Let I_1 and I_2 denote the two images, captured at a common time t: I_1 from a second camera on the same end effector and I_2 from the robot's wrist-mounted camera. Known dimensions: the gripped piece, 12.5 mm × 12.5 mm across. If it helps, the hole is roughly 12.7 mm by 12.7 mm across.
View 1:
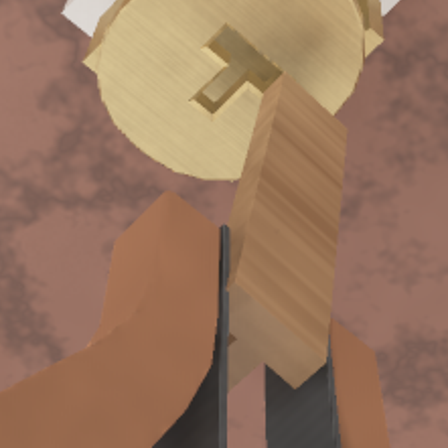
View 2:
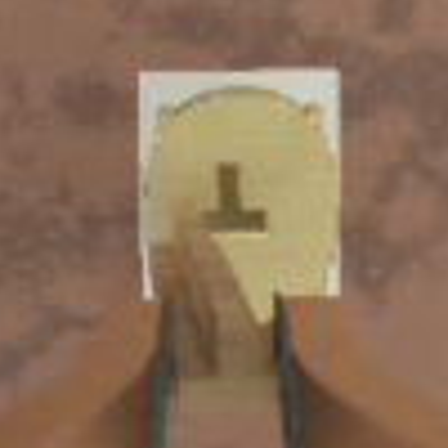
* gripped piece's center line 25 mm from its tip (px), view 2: (198, 272)
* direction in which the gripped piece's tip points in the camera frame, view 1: [0.09, -0.33, 0.94]
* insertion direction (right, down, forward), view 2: [-0.03, -0.10, 0.99]
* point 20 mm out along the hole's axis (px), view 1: (221, 146)
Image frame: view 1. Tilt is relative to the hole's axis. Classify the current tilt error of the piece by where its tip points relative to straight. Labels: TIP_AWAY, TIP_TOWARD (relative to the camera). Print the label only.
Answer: TIP_AWAY
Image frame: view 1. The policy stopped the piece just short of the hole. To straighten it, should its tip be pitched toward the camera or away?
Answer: Its tip should be pitched toward the camera.
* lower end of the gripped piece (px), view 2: (183, 232)
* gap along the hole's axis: 9.3 mm
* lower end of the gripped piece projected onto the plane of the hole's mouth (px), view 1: (288, 99)
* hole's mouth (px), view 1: (230, 82)
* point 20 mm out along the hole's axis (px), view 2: (231, 220)
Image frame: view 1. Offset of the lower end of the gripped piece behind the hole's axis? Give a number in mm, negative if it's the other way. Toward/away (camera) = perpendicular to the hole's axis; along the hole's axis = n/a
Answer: 1.9
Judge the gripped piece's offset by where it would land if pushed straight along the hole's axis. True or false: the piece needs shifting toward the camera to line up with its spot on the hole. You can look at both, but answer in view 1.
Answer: True
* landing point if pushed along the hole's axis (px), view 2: (184, 222)
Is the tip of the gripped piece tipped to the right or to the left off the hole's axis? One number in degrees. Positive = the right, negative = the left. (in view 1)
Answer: 3.5
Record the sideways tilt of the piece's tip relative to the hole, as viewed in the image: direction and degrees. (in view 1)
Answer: Right, 3.5°
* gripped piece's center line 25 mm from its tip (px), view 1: (271, 199)
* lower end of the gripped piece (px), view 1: (286, 128)
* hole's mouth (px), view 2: (230, 199)
